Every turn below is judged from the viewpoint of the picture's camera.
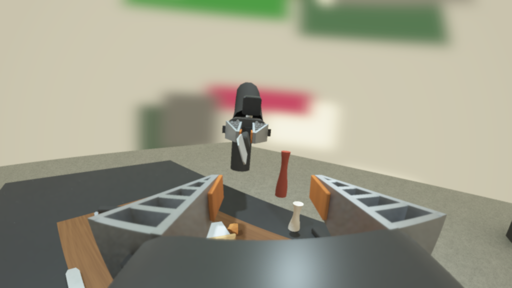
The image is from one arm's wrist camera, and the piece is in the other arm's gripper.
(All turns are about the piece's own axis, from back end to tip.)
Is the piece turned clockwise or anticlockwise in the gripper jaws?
Anticlockwise
